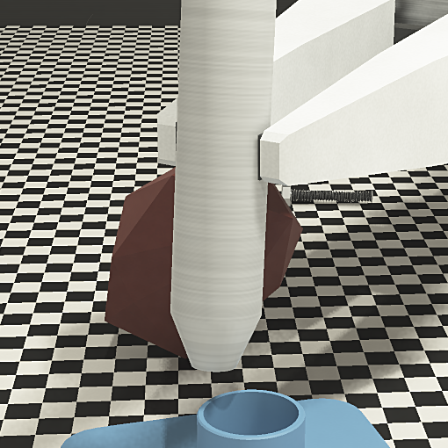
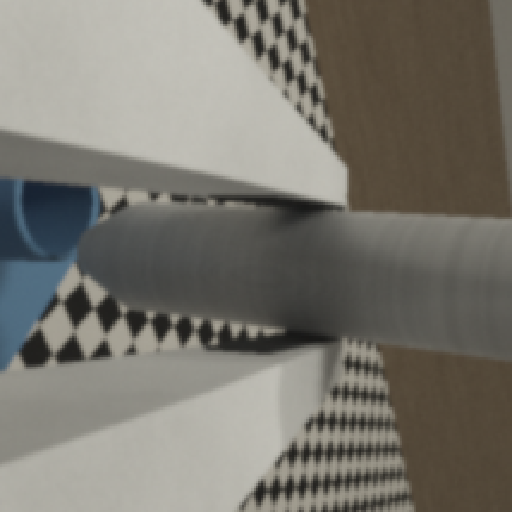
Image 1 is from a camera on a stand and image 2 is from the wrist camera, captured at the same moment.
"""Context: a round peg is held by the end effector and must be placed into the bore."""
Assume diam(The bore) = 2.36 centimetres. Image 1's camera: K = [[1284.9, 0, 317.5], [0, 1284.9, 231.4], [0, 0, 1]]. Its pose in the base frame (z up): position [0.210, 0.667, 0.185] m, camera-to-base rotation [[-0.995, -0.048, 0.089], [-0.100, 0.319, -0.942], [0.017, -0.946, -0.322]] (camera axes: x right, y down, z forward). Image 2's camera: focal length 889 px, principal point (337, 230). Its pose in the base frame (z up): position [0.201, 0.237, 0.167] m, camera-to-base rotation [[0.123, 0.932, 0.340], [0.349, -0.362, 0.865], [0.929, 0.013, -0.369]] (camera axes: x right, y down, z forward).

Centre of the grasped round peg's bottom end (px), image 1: (213, 365)
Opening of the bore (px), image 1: (251, 412)
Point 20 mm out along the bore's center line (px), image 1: (251, 338)
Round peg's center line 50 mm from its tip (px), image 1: (222, 165)
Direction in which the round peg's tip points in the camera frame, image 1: [-0.05, 0.99, 0.16]
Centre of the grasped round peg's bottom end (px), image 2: (96, 251)
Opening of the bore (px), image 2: (58, 200)
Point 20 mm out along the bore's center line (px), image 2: (137, 200)
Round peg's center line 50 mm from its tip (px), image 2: (292, 269)
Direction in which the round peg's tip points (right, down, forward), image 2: [-0.86, -0.05, 0.52]
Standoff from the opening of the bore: 10.2 mm
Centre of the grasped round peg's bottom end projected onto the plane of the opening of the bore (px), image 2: (57, 250)
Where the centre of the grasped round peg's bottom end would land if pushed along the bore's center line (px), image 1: (214, 402)
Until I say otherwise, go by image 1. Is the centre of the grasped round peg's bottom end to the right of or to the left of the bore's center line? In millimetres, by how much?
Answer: Left, 9.1 mm
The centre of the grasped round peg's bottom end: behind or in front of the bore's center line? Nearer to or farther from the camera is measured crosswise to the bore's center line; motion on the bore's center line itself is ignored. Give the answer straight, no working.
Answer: Behind
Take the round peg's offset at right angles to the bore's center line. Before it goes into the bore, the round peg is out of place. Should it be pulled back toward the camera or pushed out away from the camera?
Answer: Pulled back
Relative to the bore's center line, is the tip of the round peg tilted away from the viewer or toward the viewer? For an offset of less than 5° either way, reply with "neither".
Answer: Toward
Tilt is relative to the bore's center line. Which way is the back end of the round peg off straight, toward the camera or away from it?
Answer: Away from the camera, by 9°.
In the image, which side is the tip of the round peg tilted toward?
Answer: Left
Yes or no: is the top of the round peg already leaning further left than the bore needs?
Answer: no
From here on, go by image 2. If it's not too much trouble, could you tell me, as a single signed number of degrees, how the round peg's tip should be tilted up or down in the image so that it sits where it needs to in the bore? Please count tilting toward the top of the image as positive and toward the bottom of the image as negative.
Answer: -2°
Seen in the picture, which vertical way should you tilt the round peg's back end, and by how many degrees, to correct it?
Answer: Up, 2°
